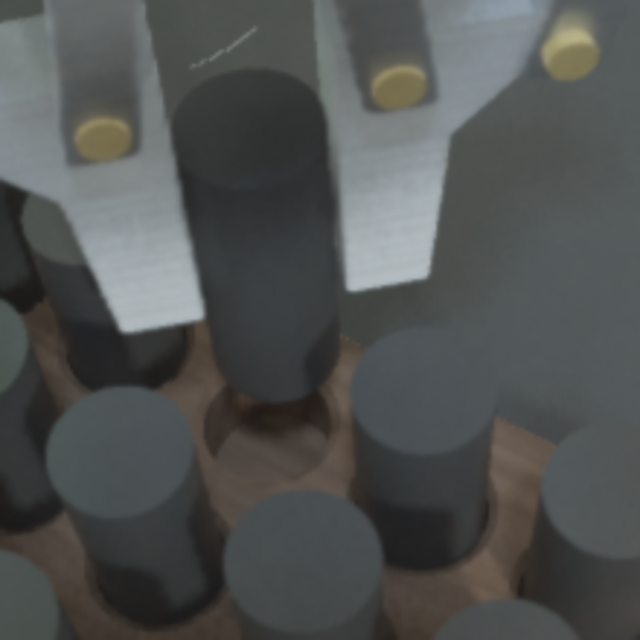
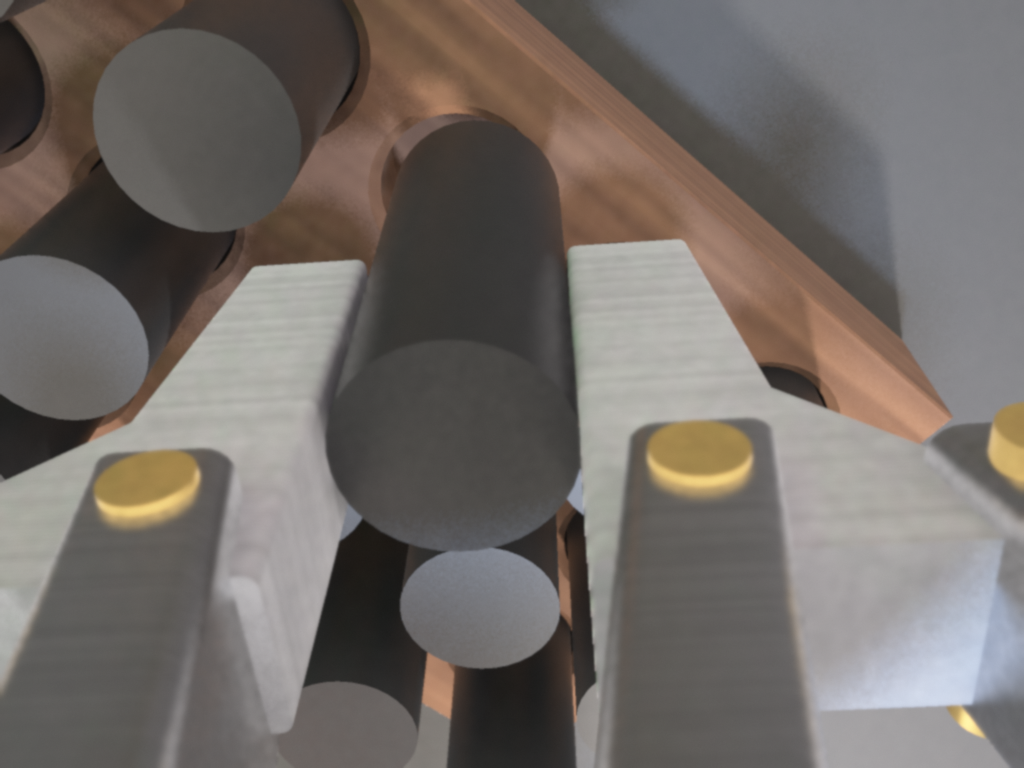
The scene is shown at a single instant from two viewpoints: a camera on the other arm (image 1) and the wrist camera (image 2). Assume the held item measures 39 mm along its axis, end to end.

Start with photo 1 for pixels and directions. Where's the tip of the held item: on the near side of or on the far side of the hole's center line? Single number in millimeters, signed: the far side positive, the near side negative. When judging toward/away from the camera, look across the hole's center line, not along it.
3.2
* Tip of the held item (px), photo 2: (477, 201)
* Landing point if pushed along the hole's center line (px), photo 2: (481, 162)
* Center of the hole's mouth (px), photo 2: (457, 194)
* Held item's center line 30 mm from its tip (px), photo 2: (461, 373)
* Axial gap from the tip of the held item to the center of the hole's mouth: 11.0 mm
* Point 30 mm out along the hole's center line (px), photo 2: (434, 332)
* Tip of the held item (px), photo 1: (276, 346)

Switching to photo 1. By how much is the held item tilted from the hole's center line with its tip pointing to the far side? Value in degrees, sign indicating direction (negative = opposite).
1
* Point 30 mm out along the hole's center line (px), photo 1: (241, 276)
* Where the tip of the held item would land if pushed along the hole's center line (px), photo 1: (284, 395)
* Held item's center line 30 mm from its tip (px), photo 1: (256, 185)
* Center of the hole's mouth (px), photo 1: (266, 420)

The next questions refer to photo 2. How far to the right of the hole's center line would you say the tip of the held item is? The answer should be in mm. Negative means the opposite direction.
1.9

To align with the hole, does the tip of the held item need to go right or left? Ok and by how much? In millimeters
Left, 1.9 mm

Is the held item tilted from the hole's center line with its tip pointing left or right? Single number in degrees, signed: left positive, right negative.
1
